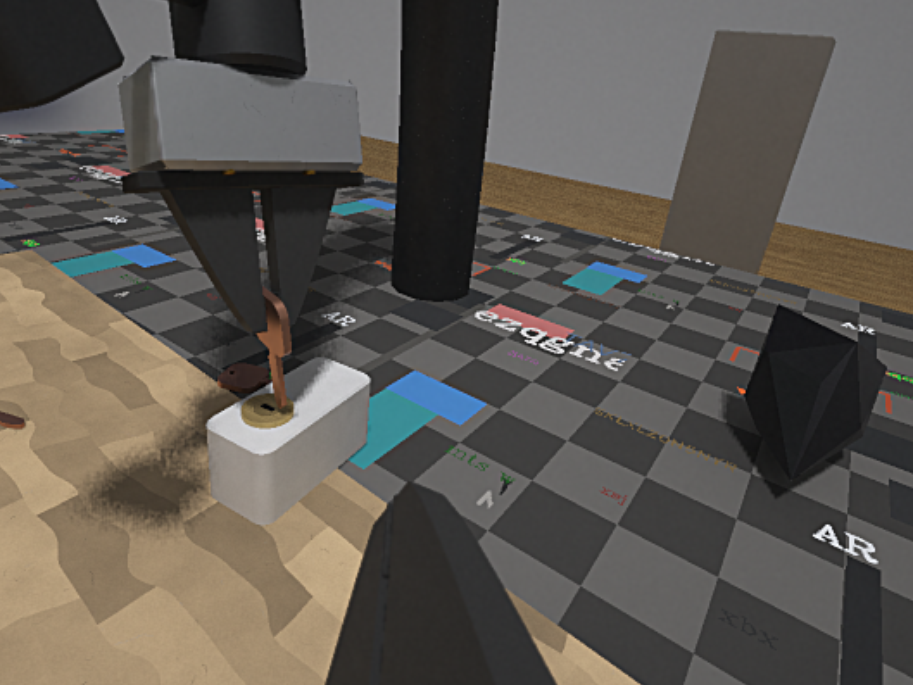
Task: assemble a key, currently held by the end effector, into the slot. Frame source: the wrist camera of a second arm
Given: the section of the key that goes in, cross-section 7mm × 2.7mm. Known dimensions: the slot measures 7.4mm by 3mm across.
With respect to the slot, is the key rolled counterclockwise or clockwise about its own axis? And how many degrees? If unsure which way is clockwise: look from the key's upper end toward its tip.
Hard to tell from this view: somewhere between 42.0° clockwise and 5.0° counterclockwise. I'd look again from closer, or from another side.
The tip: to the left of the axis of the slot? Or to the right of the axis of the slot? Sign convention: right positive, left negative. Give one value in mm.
6.0
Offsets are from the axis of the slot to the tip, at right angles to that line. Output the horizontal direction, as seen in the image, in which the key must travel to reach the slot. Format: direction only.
left
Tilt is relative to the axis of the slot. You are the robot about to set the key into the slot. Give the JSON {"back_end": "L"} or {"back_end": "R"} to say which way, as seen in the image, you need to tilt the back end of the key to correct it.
{"back_end": "R"}
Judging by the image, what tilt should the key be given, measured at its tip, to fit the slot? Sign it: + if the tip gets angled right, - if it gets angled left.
-5.5°
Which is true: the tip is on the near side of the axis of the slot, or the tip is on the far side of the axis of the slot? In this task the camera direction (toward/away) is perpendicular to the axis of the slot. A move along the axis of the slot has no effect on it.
near side
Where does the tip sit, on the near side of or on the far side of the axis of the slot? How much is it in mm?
near side, 4.9 mm
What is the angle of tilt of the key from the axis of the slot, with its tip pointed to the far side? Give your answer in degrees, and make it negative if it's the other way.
5.3
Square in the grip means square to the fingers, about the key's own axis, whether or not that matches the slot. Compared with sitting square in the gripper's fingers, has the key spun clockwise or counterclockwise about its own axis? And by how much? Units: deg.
Unclear from this view: somewhere between 21.0° clockwise and 26.0° counterclockwise. A closer look or another angle would help.
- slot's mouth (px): [267, 407]
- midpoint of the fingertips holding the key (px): [270, 329]
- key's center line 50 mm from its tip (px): [269, 313]
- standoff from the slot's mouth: 3.3 mm
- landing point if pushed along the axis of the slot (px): [281, 412]
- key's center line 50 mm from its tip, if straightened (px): [280, 307]
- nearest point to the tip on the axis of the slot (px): [267, 401]
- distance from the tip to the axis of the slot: 7.8 mm
